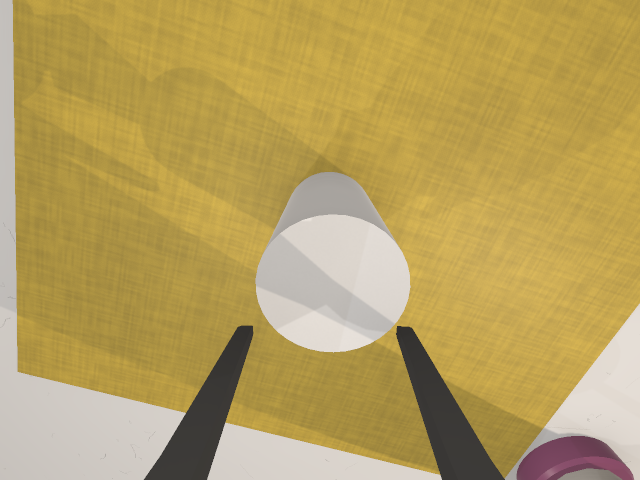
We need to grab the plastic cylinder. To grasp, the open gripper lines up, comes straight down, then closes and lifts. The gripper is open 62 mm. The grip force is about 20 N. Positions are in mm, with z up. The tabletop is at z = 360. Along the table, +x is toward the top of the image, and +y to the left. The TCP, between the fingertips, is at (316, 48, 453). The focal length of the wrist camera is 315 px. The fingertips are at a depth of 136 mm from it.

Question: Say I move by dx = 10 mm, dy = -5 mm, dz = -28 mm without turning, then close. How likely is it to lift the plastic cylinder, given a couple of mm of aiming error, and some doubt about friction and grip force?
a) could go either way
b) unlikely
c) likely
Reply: a

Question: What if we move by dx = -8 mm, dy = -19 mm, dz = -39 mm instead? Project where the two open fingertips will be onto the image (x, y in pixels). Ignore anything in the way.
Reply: (303, 299) and (414, 300)

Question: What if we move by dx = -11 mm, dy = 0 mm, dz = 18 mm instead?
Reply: (243, 382) and (402, 383)
